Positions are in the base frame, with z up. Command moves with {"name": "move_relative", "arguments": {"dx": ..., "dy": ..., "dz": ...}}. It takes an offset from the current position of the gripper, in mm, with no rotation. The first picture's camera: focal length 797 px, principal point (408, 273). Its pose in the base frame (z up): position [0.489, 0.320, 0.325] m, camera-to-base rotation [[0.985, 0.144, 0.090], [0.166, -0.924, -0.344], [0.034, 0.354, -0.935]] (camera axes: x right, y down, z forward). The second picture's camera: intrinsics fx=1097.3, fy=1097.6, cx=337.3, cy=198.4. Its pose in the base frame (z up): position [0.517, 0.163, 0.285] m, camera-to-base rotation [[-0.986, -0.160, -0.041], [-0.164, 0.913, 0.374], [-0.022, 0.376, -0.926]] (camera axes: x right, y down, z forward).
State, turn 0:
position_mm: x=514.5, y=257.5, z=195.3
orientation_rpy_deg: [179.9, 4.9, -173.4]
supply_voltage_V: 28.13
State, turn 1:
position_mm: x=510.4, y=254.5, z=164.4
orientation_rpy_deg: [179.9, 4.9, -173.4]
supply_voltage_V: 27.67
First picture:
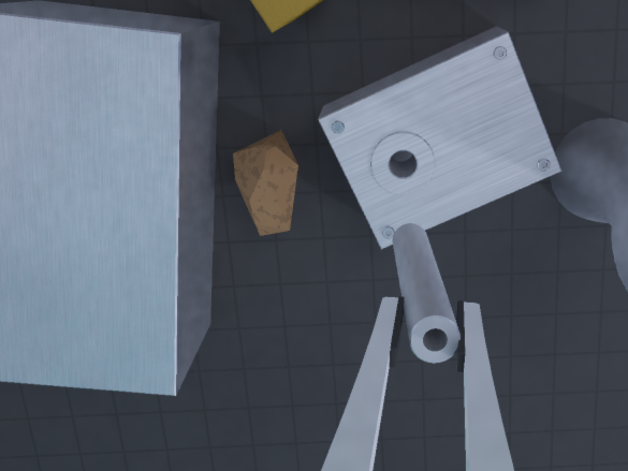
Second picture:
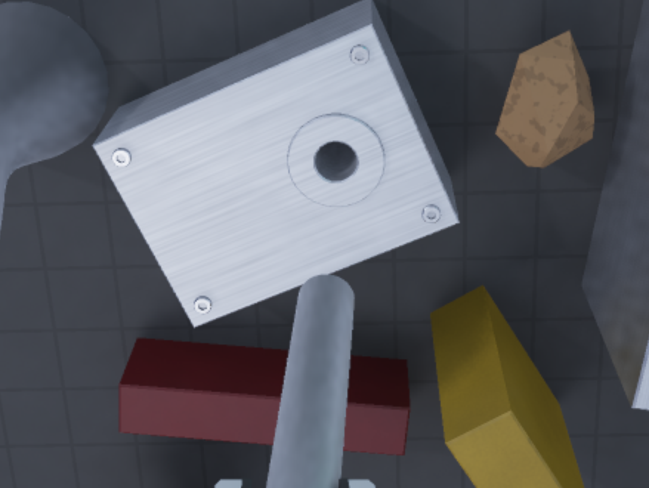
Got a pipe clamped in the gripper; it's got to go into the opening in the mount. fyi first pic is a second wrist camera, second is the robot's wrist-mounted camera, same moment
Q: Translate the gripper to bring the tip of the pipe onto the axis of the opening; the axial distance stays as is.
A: {"name": "move_relative", "arguments": {"dx": -0.4, "dy": 3.4, "dz": 0.0}}
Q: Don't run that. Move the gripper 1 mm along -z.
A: {"name": "move_relative", "arguments": {"dx": 0.0, "dy": 0.0, "dz": -1.0}}
